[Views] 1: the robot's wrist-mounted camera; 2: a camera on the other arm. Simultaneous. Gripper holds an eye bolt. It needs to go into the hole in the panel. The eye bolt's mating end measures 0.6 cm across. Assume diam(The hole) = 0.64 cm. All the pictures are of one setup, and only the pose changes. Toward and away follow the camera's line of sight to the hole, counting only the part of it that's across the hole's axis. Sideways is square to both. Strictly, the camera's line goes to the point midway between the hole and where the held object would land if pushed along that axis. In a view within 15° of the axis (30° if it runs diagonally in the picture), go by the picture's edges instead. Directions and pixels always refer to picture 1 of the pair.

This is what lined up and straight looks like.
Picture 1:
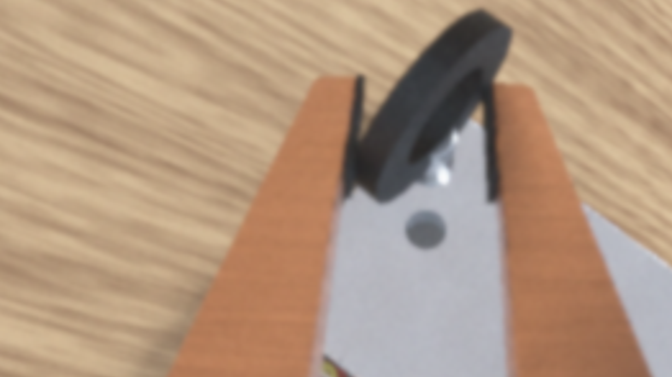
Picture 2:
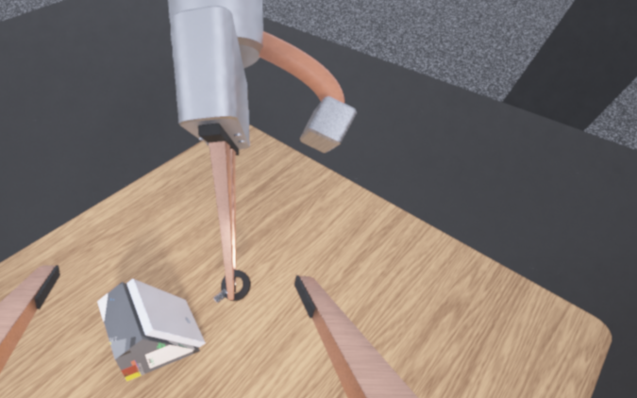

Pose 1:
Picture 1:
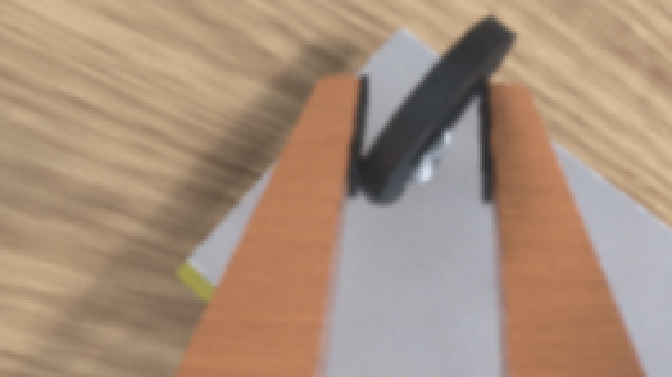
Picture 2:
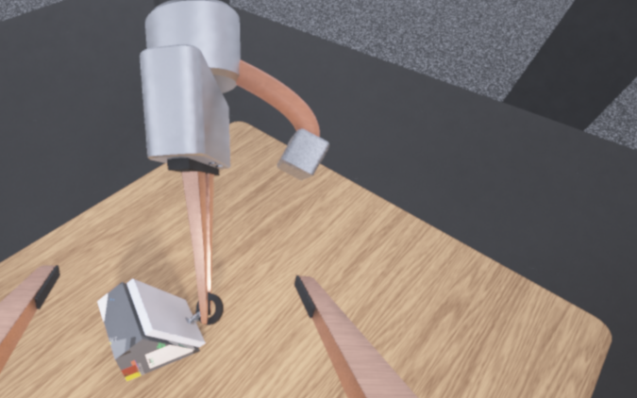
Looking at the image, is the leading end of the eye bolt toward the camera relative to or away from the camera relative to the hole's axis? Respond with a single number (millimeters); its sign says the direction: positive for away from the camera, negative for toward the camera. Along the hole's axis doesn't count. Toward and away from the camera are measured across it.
1.5
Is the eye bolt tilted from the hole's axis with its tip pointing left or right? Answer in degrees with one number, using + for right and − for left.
-8
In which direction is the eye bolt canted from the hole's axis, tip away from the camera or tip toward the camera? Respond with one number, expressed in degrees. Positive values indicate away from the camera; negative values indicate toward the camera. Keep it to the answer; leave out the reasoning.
1
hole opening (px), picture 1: x=382, y=182
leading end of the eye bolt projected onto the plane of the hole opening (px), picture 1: x=411, y=170

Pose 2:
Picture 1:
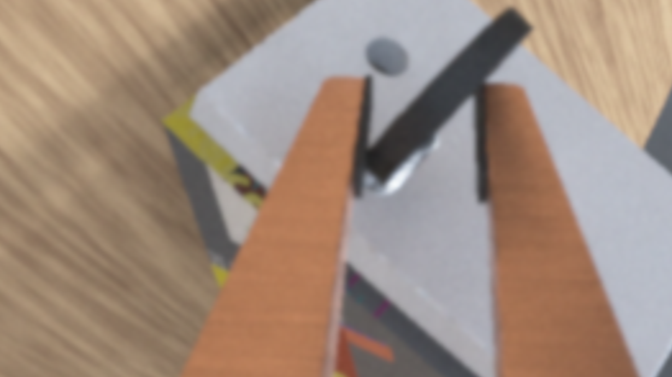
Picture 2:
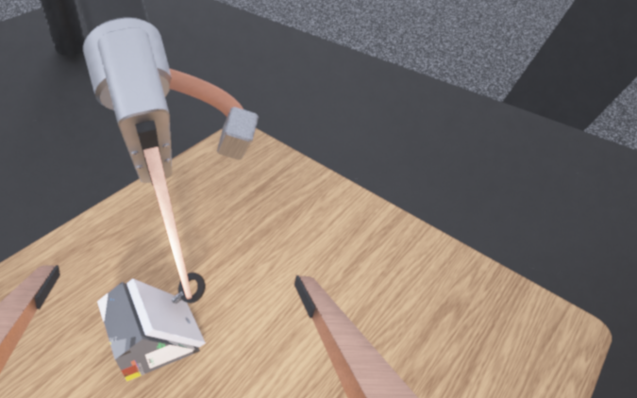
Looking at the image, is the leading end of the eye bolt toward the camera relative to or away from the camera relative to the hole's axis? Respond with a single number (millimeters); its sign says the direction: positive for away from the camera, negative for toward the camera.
-17.5
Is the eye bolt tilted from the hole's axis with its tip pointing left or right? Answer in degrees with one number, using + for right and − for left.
-4
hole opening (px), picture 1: x=387, y=56
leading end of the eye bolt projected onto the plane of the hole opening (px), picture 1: x=376, y=176
